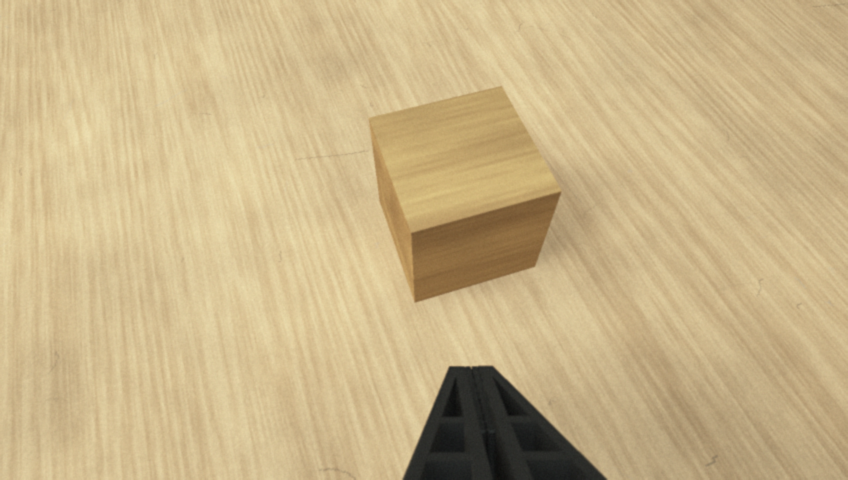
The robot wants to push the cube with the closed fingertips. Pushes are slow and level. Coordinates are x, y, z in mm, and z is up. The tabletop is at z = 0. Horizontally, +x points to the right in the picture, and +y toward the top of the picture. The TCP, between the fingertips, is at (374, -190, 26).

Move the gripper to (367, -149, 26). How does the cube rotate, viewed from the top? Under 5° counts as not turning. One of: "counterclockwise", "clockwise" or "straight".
clockwise

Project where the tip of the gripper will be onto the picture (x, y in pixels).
(435, 227)

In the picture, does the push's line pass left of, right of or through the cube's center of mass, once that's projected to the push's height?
Left of it

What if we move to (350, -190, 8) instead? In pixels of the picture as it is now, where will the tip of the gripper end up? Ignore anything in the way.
(368, 406)
